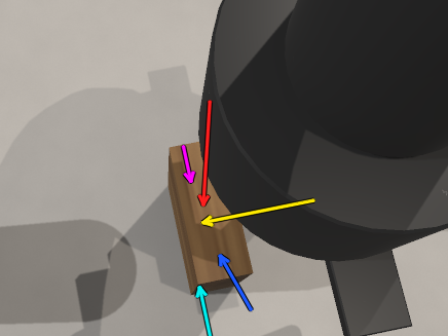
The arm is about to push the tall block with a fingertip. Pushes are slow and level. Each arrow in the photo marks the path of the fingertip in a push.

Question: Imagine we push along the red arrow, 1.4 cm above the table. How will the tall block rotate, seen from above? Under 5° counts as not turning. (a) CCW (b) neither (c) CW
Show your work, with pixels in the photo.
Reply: The push goes from (209, 101) to (203, 204).
In the photo, it goes mostly down.
The center of mass is at (204, 223). Projected to the push's height, it's at (202, 231).
The push's line passes through the center of mass.
Pushing down, through the center of mass, slides it with almost no turn.
Answer: b
